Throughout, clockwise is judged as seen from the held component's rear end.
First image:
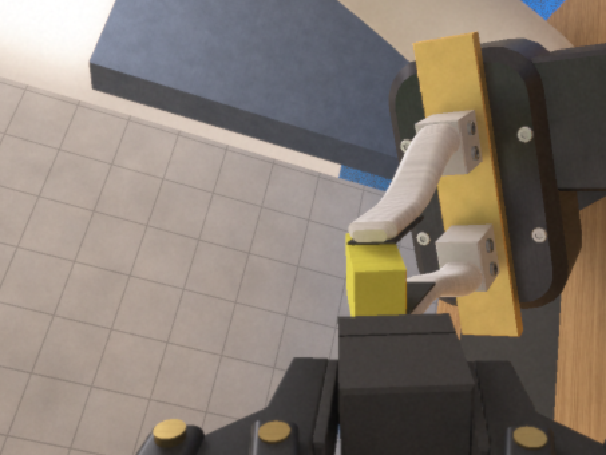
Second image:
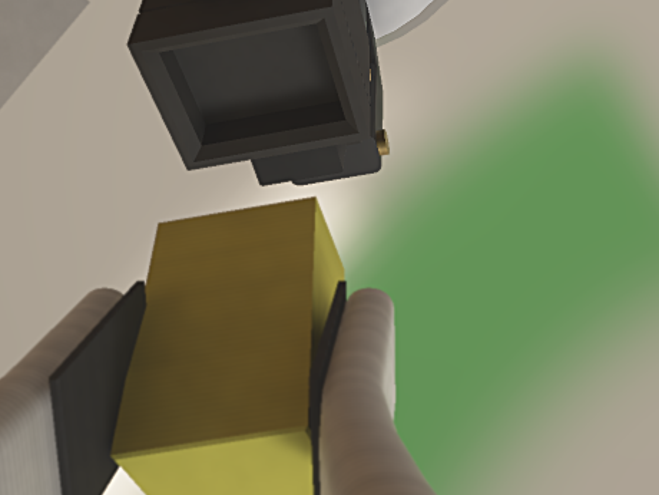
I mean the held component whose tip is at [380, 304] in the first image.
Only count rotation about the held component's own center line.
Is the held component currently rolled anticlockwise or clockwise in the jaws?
anticlockwise
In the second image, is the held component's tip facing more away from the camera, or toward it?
away
